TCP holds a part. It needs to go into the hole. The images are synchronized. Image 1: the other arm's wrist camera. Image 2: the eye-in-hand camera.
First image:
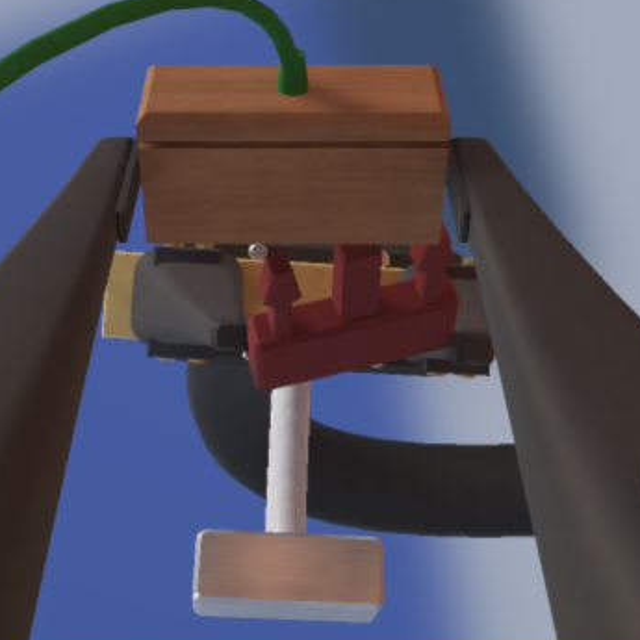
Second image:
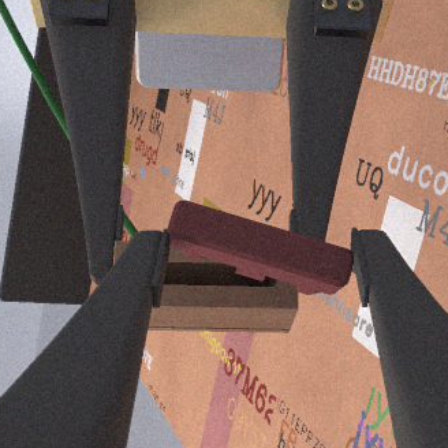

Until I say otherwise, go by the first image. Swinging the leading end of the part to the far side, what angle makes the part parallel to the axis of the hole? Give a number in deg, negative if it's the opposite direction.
11.2
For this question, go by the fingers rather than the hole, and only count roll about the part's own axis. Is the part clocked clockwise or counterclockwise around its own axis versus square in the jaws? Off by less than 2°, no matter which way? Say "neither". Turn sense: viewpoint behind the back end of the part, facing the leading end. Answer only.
Clockwise
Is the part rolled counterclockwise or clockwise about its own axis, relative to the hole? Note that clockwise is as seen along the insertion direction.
Clockwise
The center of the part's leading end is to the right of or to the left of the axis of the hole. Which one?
Right
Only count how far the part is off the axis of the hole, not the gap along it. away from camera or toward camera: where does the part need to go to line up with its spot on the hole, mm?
toward camera, 0.9 mm
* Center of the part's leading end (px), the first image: (358, 244)
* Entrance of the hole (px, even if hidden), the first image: (293, 213)
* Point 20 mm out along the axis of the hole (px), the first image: (293, 304)
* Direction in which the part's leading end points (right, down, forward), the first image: [0.00, -0.71, -0.70]
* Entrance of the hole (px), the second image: (205, 274)
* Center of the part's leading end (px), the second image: (251, 267)
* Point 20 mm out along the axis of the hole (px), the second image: (207, 244)
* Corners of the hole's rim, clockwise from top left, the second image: (135, 261), (276, 264), (276, 287), (133, 283)
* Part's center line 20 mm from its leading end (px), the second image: (257, 252)
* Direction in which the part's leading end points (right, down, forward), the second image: [-0.07, 0.19, 0.98]
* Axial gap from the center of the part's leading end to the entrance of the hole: 7.1 mm
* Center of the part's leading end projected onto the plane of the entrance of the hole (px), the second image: (249, 277)
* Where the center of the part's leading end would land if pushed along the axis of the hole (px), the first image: (359, 211)
